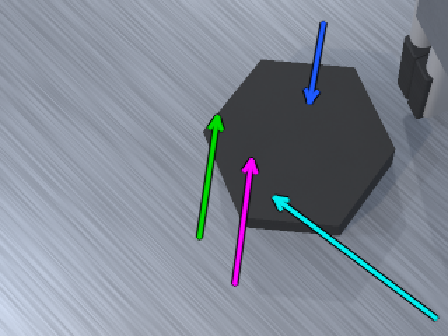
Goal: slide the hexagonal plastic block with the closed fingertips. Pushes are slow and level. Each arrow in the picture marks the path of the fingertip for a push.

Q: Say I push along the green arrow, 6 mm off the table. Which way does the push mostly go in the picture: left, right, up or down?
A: up

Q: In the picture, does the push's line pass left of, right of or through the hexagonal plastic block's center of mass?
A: Left of it

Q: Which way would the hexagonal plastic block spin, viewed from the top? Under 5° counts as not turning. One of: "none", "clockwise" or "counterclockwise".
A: clockwise
